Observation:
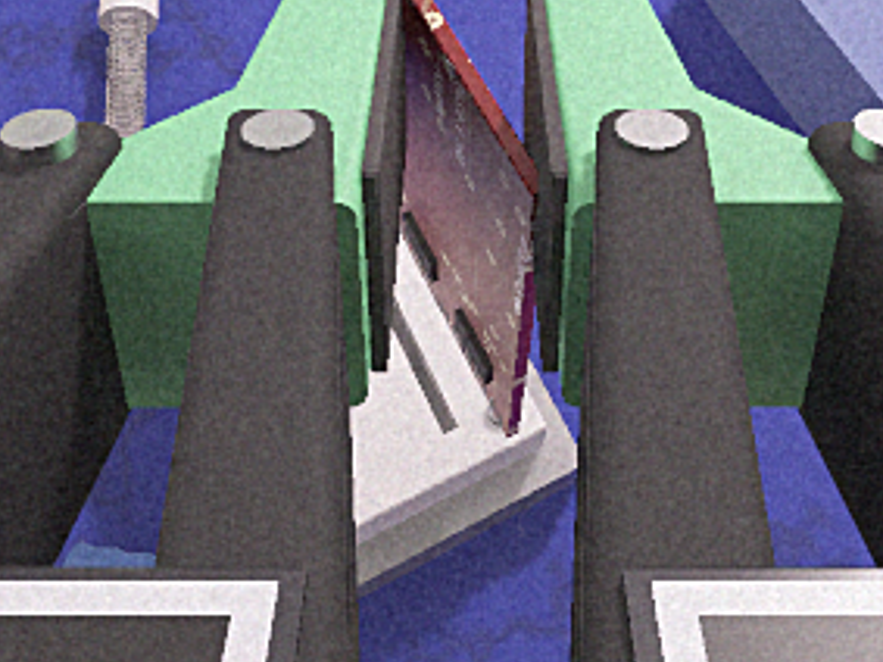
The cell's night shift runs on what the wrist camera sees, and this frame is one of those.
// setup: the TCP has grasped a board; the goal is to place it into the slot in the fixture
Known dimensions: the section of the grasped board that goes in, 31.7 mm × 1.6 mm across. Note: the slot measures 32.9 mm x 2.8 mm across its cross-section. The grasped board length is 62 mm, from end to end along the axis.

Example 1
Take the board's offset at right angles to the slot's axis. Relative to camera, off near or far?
Near
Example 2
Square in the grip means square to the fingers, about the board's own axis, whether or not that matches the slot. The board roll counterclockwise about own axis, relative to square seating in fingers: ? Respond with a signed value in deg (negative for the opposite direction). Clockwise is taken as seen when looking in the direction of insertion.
27
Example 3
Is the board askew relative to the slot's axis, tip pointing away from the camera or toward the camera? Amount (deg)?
Toward, 2°
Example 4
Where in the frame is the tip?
(454, 324)
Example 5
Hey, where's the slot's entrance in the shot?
(407, 340)
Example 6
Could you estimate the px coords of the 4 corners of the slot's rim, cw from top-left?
(359, 260), (374, 254), (458, 426), (443, 434)
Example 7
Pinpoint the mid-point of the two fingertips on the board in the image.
(464, 53)
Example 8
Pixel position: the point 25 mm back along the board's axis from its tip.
(452, 238)
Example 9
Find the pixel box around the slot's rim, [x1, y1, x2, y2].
[359, 254, 458, 434]
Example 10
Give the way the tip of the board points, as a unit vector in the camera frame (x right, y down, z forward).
[0.00, 0.58, 0.82]
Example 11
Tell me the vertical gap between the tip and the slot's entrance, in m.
0.0427 m
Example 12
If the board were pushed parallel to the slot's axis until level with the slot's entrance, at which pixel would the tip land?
(451, 415)
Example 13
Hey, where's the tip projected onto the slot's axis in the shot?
(398, 234)
